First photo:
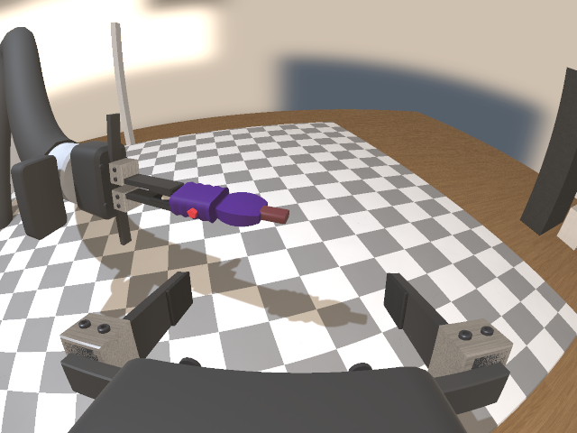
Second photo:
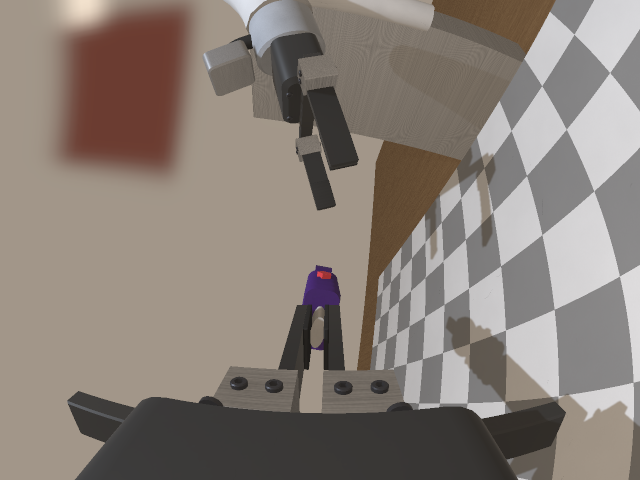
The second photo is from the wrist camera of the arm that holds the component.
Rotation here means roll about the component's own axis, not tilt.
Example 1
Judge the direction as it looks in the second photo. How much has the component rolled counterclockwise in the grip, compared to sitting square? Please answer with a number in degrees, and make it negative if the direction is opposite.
-11

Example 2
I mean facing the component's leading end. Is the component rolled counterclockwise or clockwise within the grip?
counterclockwise

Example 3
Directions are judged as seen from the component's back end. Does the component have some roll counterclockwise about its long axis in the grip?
no

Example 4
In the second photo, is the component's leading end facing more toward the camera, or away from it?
away
